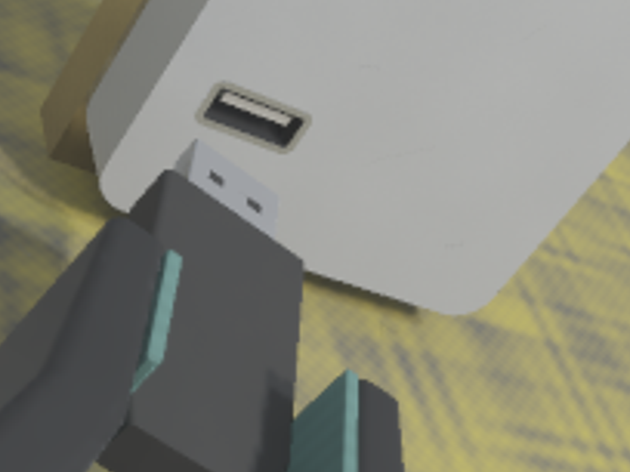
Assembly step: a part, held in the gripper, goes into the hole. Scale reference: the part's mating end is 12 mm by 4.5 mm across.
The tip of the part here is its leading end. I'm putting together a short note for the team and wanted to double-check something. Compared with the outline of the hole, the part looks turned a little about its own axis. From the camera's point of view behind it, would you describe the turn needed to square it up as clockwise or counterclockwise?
Counterclockwise

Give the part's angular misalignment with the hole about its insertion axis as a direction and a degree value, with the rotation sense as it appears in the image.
clockwise 7.0 deg

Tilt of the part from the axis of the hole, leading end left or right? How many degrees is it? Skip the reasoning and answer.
Right, 12.8°

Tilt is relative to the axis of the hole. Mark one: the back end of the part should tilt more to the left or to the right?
right

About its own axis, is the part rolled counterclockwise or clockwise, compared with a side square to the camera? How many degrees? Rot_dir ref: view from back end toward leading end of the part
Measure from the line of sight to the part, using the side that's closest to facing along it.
Clockwise, 28.9°

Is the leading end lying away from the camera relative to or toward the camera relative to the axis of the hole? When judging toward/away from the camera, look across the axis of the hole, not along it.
Toward

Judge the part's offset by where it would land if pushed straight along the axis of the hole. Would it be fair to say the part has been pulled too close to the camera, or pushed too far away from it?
pulled

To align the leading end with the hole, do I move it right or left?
Right

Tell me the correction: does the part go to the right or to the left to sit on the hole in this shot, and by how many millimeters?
To the right, 5 millimeters

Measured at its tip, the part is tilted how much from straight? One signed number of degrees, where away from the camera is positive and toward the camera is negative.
+12.9°
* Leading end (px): (227, 179)
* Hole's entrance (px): (254, 118)
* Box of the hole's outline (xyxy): [201, 86, 305, 148]
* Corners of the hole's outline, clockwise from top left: (221, 86), (305, 119), (285, 148), (201, 117)
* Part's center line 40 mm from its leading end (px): (192, 396)
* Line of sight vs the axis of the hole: 39.1°
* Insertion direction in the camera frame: [-0.26, -0.74, 0.63]
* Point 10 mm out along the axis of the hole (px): (271, 169)
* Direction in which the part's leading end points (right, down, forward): [0.00, -0.63, 0.77]
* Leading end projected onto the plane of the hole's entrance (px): (204, 103)
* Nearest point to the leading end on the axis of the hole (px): (279, 193)
